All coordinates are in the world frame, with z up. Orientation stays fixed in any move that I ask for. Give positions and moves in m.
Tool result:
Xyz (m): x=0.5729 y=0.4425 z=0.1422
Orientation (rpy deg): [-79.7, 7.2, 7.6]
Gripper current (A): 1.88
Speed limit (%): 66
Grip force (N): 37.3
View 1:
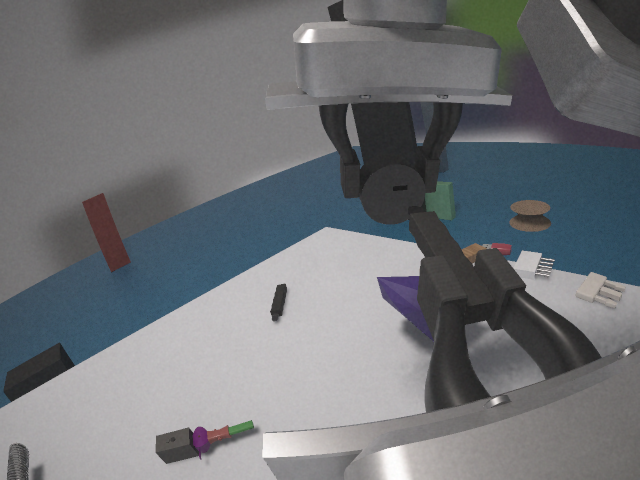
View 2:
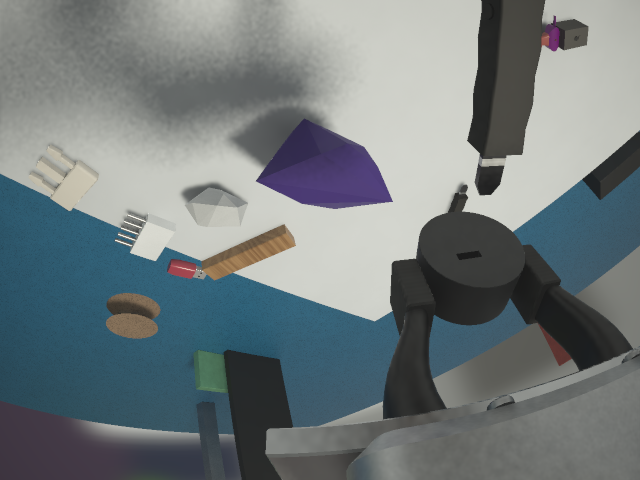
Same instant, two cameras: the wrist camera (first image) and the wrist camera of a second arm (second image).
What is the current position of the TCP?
x=0.5729 y=0.4425 z=0.1422
